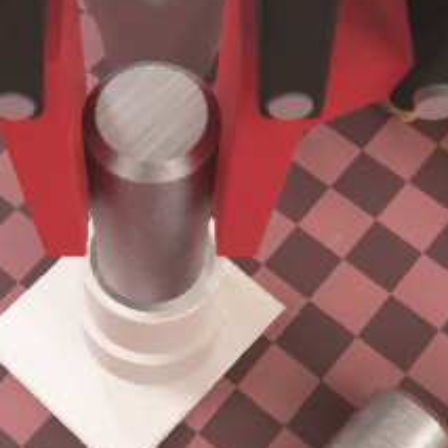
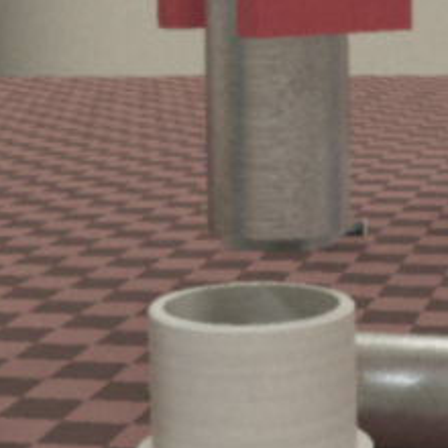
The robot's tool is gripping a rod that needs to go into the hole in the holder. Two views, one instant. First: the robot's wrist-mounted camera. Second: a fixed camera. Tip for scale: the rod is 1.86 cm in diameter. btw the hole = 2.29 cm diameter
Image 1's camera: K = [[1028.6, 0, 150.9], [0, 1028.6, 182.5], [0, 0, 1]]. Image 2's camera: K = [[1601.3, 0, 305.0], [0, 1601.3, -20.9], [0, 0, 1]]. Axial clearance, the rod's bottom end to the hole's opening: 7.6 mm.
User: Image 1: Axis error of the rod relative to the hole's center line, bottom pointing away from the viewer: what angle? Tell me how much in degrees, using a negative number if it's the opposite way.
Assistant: 0.6
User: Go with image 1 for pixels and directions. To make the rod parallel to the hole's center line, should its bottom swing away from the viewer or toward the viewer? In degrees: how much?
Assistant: toward, 0.6 degrees
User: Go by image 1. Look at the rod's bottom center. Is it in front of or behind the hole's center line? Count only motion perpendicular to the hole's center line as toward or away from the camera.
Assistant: in front
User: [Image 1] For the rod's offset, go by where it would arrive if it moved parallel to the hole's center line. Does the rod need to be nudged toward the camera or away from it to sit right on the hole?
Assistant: Away from it
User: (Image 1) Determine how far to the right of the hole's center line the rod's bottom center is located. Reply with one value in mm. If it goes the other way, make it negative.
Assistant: -0.2
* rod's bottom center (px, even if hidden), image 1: [151, 256]
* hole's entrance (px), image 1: [152, 252]
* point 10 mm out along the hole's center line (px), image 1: [152, 229]
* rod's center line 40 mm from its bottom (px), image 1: [151, 146]
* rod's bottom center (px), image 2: [279, 241]
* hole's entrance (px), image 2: [251, 303]
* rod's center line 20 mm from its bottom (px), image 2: [277, 87]
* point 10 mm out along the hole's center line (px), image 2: [249, 226]
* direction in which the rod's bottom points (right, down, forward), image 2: [0.01, 1.00, 0.02]
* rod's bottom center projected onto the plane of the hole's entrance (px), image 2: [280, 300]
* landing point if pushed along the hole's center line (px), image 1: [151, 273]
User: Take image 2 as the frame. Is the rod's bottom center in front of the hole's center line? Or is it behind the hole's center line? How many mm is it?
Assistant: behind, 1.7 mm
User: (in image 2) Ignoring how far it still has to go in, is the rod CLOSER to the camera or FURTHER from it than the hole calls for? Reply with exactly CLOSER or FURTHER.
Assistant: FURTHER
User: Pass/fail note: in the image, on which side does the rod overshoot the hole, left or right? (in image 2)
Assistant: Right
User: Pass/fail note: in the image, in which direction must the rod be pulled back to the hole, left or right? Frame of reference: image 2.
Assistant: Left
